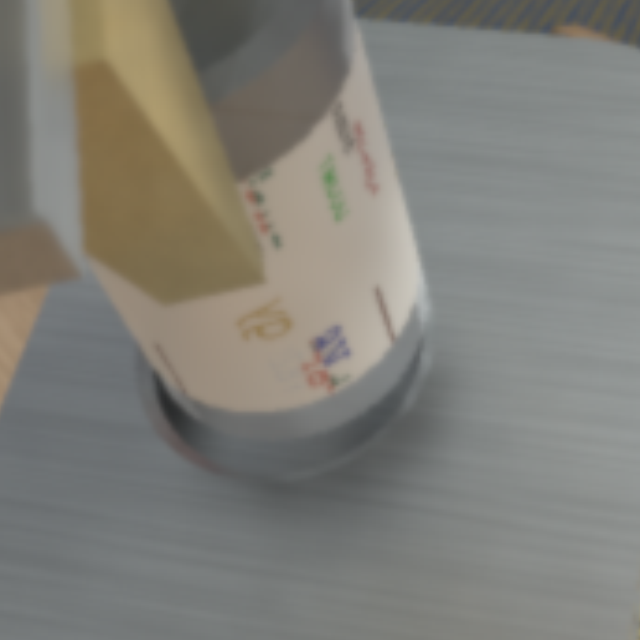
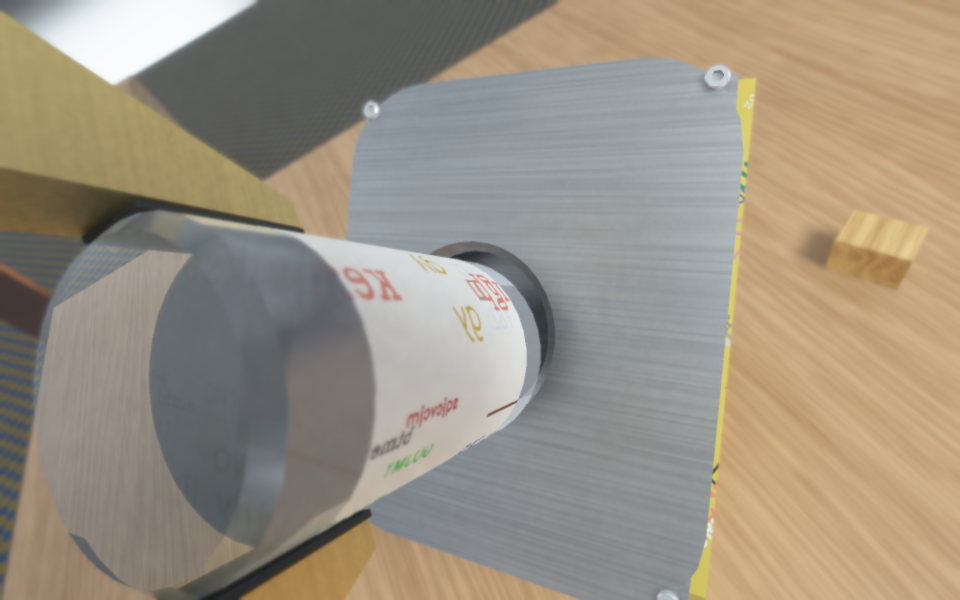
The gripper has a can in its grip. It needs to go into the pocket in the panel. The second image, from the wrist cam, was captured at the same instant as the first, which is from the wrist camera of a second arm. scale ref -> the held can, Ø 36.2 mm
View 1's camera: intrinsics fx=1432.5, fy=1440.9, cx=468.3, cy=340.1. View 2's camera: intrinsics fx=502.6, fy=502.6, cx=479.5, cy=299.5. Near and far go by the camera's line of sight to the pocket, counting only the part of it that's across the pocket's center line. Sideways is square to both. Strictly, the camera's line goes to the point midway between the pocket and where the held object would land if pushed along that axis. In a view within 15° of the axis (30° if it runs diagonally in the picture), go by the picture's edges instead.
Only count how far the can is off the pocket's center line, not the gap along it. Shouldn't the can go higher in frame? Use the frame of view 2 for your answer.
Yes

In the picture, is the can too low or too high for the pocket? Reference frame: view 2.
It's too low in the picture.

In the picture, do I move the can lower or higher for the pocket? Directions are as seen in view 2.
Move it higher in the picture.

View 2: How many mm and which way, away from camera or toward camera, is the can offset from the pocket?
3.5 mm toward the camera.

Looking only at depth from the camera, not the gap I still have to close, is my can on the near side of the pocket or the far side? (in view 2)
It's on the near side.
